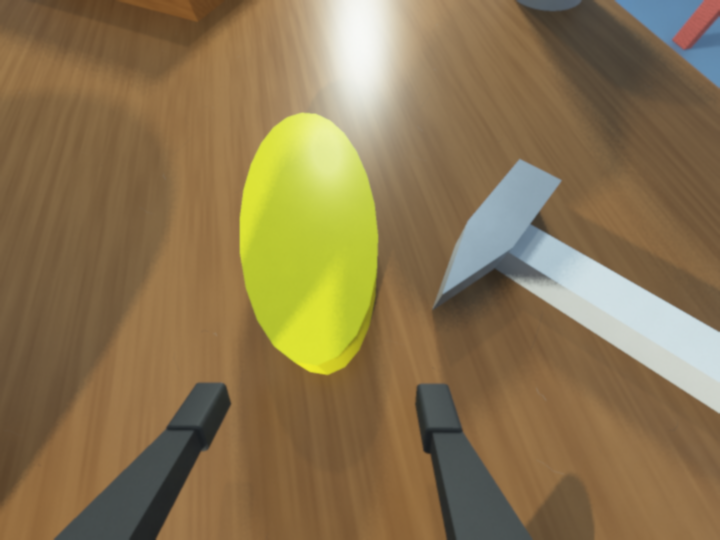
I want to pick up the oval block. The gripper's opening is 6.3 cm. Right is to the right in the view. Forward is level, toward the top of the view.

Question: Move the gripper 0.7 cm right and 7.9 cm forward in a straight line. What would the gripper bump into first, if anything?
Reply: The oval block
